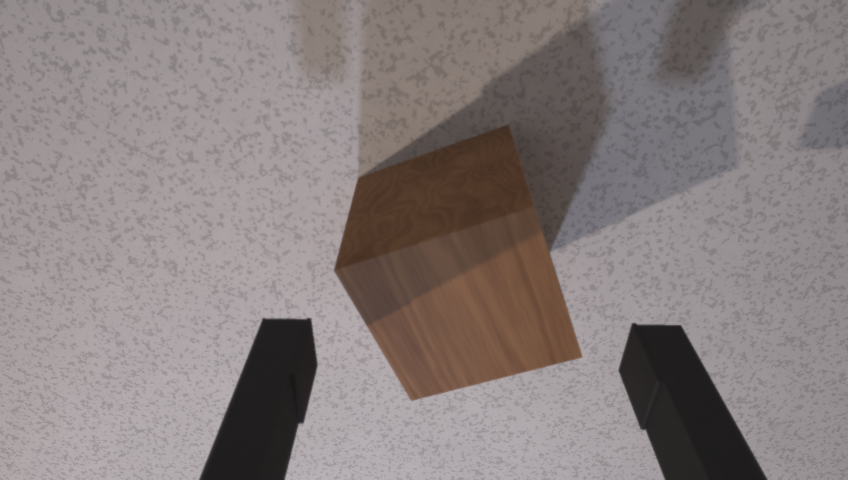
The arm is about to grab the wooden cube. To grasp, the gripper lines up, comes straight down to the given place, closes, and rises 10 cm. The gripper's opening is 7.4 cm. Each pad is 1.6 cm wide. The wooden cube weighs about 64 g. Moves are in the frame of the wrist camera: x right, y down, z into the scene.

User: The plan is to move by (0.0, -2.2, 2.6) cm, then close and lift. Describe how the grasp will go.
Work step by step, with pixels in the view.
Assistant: Open fingertips: (331, 247) and (590, 251)
Their height above the table: 1.9 cm
Way in: clear.
The fingers overlap it by 2.8 cm from their tips.
Width at the pads: 5.6 cm
Once gripped, the pads press on it about 15° from head-on.
Weight: about 64 g
Center of mass: (460, 260), 0.1 cm horizontally from the middle of where it's gripped
The pads can hold that.
Answer: It's held firmly, and lifts cleanly.

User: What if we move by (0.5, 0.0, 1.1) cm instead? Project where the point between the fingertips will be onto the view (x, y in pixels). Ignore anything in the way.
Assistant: (483, 336)
